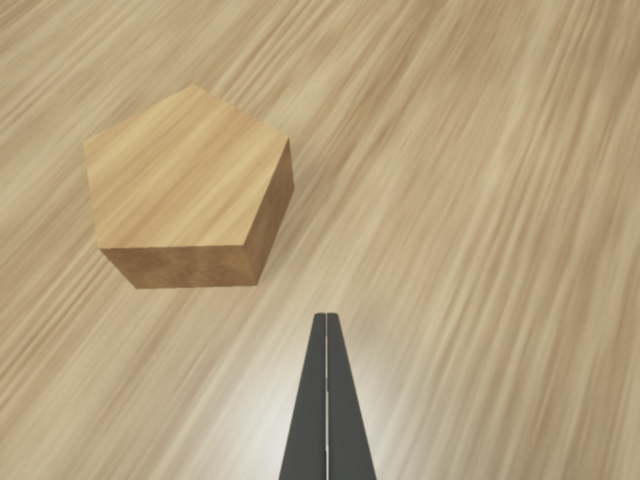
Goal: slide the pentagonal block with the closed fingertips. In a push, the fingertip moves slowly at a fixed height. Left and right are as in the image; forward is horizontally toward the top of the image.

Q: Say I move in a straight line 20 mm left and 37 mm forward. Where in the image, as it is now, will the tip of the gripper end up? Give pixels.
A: [256, 202]

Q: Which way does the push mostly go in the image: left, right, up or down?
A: up

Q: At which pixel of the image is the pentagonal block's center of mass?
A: [194, 193]

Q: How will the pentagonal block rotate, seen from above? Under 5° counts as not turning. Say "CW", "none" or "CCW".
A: CCW
